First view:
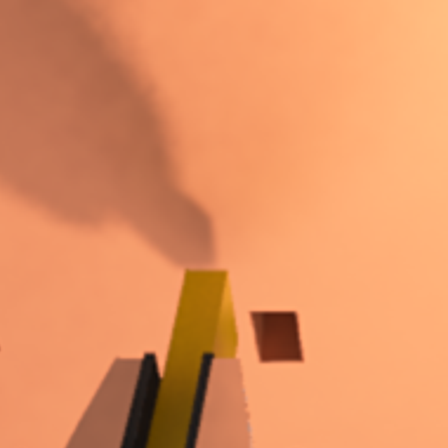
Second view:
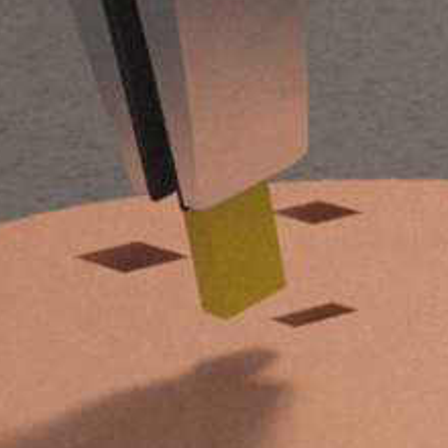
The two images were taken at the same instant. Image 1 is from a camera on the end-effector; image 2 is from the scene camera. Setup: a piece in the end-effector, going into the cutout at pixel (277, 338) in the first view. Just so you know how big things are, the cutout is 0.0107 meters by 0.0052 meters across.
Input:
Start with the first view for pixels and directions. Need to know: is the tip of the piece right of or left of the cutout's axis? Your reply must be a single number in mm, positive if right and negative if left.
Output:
-7.4

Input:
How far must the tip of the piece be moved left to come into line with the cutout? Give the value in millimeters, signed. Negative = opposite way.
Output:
-7.4

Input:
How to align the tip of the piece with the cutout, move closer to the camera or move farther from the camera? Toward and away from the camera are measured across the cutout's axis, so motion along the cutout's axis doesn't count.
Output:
farther

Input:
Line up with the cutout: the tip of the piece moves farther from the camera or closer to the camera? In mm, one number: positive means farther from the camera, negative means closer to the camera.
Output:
14.7

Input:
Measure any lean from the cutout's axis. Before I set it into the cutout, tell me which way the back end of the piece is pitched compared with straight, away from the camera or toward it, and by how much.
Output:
Toward the camera by 13°

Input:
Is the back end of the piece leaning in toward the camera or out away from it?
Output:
toward
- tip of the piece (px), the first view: (212, 305)
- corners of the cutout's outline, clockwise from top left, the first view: (250, 312), (295, 312), (302, 362), (260, 362)
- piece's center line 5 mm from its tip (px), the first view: (206, 337)
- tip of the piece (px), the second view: (245, 298)
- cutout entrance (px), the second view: (313, 314)
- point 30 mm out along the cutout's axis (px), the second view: (311, 80)
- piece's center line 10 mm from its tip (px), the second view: (230, 224)
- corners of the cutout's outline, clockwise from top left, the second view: (268, 318), (331, 301), (358, 309), (295, 327)
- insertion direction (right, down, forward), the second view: [0.02, 0.95, 0.31]
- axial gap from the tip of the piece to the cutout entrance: 6.3 mm
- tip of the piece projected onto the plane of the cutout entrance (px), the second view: (246, 349)
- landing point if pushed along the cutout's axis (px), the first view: (216, 257)

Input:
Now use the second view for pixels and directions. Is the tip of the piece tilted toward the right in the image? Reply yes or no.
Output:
yes

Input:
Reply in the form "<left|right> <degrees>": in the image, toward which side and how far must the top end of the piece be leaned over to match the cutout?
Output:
right 9

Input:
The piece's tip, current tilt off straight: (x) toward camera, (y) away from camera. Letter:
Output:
y

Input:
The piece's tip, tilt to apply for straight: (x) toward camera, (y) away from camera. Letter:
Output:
x
